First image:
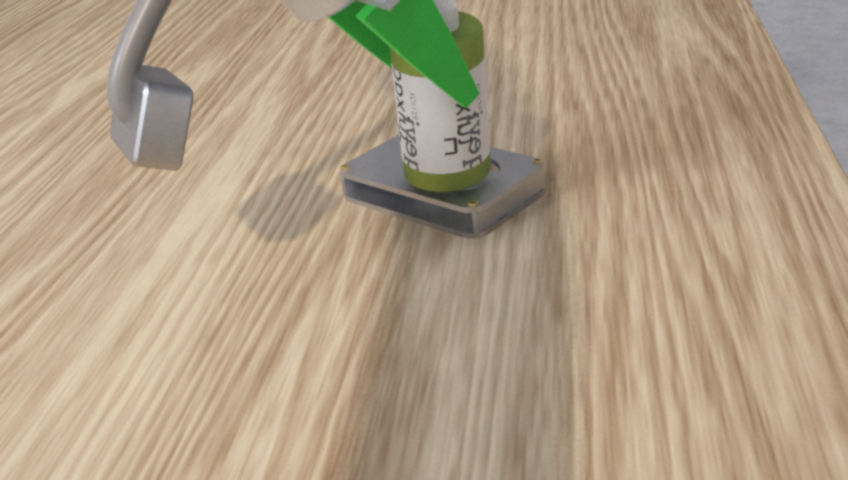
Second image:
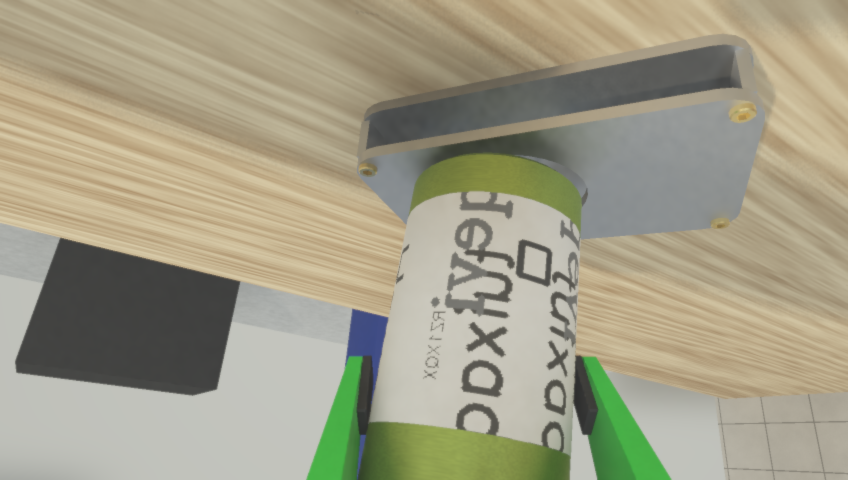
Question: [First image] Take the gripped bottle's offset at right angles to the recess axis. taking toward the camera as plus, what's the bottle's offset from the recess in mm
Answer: +7 mm

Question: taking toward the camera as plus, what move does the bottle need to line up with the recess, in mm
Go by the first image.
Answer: -7 mm

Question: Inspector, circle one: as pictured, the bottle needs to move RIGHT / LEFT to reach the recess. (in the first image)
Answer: Right

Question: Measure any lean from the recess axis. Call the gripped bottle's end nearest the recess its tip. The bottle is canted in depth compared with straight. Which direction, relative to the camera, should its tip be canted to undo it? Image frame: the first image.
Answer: Toward the camera

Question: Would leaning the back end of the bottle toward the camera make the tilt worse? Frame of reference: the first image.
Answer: Yes
